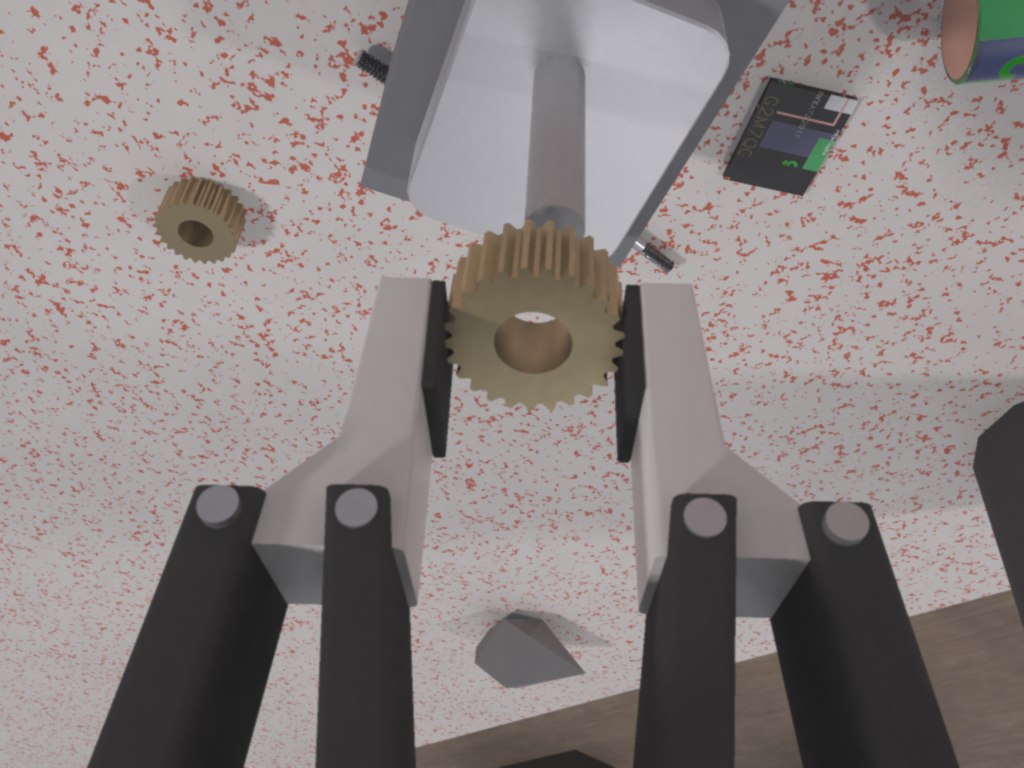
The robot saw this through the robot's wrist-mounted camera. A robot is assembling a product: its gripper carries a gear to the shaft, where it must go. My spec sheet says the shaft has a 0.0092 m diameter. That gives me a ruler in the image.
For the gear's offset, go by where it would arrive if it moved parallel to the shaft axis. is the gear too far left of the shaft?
yes

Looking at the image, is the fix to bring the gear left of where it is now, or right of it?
The fix is to bring it right.

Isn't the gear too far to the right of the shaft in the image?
No

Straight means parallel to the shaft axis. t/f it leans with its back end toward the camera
true

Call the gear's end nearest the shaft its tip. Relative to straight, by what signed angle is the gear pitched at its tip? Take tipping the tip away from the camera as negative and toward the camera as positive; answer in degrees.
-9.0°

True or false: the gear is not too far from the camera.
False

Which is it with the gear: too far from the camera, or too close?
Too far from the camera, 1.1 mm.
